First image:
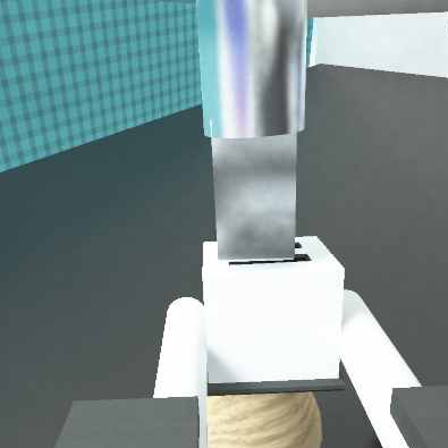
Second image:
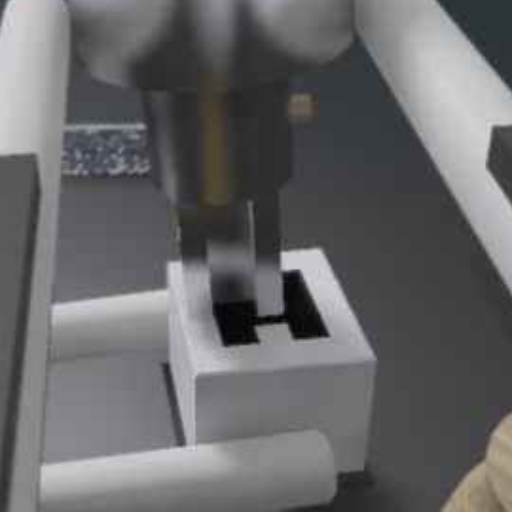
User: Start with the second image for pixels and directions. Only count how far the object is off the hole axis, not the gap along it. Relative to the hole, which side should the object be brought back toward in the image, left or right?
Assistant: Right
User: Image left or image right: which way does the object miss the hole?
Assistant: Image left
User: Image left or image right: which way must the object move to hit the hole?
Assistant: Image right
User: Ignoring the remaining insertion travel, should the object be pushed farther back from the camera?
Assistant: No.
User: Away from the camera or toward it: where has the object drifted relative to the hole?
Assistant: Away from it
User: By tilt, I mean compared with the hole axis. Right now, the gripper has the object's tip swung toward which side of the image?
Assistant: Right
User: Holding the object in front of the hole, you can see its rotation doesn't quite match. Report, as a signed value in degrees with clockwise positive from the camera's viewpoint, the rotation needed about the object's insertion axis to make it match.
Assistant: -5 degrees
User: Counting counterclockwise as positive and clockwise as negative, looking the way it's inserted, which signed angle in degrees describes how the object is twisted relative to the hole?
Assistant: -5°
